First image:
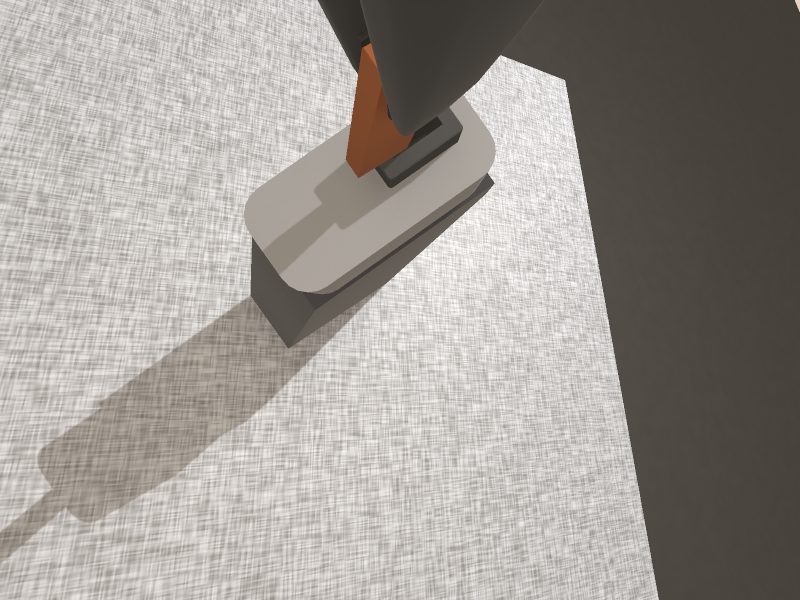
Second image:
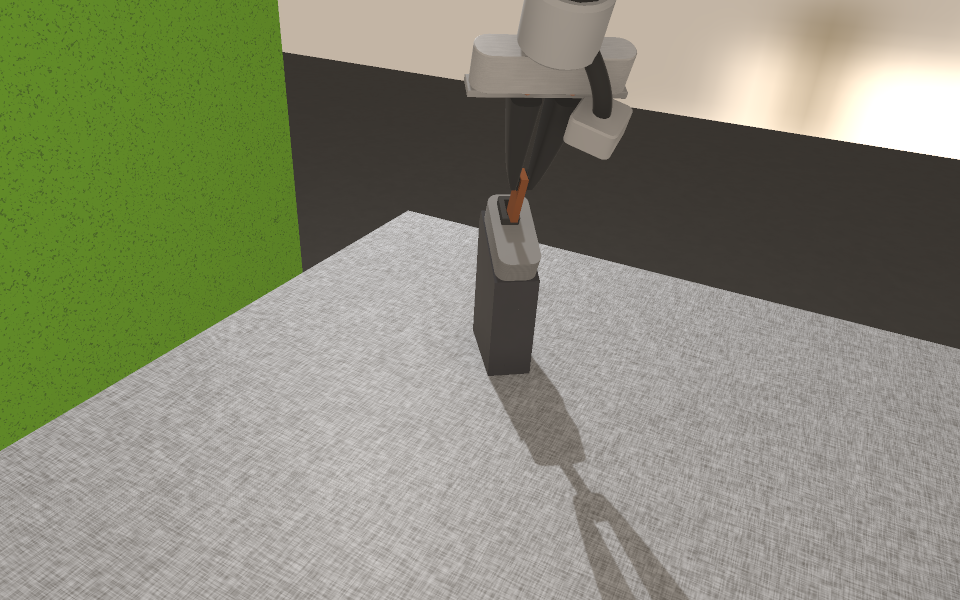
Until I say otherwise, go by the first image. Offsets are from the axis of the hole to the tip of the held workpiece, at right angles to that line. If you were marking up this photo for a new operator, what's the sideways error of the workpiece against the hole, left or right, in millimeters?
Left, 10.5 mm

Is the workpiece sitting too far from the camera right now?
No

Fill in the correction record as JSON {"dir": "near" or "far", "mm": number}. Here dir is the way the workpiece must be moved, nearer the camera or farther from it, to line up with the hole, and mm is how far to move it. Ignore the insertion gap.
{"dir": "far", "mm": 7.6}

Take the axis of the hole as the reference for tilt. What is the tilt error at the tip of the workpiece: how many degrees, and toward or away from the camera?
3° toward the camera

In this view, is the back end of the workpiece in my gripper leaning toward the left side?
No

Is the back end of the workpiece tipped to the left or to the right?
right

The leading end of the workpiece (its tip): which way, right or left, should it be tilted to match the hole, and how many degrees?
Right, 11°
